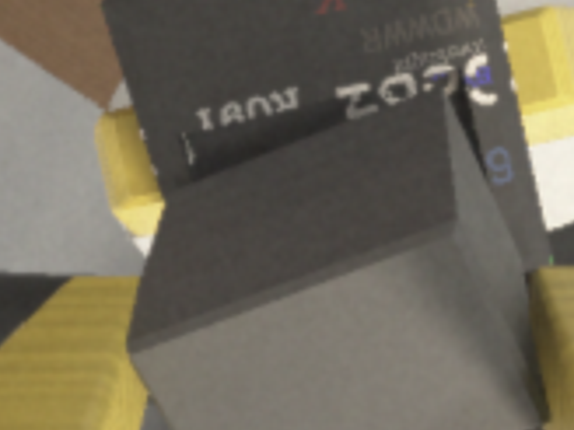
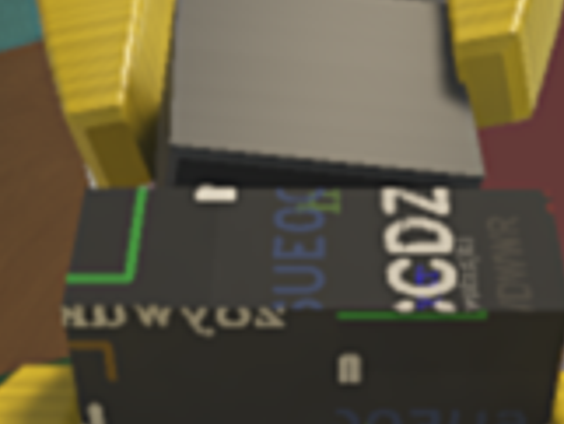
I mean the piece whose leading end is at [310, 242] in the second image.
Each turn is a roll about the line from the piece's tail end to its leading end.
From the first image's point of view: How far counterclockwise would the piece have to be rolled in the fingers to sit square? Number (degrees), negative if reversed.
-23.4
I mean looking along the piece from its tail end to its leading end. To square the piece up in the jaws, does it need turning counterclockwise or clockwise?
clockwise
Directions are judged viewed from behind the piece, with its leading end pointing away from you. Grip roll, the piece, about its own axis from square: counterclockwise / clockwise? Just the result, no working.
counterclockwise
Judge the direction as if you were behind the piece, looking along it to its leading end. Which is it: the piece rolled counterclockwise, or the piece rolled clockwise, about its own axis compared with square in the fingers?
counterclockwise
